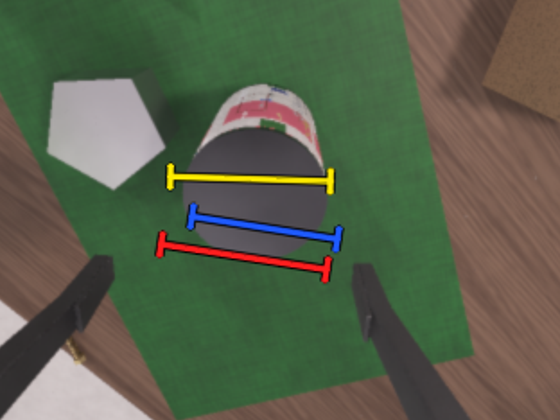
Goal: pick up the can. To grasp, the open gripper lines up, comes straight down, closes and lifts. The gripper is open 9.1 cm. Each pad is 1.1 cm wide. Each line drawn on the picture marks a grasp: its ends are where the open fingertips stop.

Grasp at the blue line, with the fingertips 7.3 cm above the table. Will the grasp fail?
Yes
